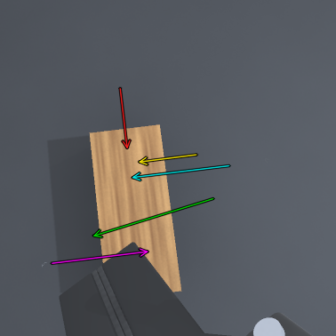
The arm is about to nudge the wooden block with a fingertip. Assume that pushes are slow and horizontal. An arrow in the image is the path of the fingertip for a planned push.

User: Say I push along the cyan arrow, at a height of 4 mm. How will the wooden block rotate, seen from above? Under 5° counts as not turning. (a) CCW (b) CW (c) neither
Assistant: a

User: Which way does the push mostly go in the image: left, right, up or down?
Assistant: left
